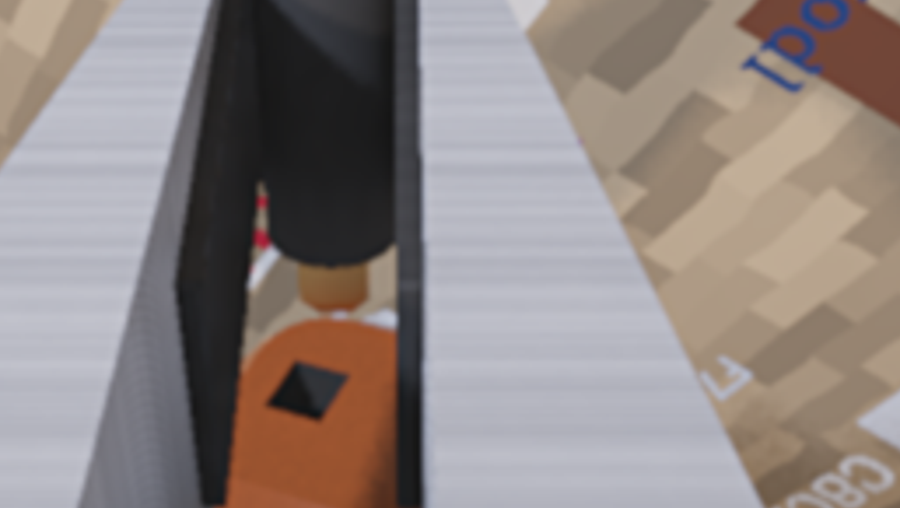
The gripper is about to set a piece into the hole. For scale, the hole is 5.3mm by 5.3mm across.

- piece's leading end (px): (336, 301)
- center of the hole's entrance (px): (307, 390)
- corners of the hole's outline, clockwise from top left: (295, 359), (351, 374), (320, 422), (263, 406)
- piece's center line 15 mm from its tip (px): (330, 148)
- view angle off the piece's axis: 45 deg
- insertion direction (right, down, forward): [0.16, 0.81, 0.57]
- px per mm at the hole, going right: 12.4
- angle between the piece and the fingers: 90 deg
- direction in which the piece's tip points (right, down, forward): [0.01, 0.80, 0.59]
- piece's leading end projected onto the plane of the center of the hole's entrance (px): (361, 408)
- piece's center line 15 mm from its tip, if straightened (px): (299, 147)
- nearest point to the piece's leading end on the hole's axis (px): (279, 285)
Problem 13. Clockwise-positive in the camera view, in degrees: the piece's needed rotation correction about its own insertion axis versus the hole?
26°
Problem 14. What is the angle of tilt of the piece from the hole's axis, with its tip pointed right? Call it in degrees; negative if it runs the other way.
-8
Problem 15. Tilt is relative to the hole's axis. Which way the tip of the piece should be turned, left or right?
It should be turned to the right.
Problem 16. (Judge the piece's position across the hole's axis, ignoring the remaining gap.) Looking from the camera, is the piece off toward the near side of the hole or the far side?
Near side
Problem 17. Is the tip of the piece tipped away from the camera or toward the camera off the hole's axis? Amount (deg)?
away, 3 deg
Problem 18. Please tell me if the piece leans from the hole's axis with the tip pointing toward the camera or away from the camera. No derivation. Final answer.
away
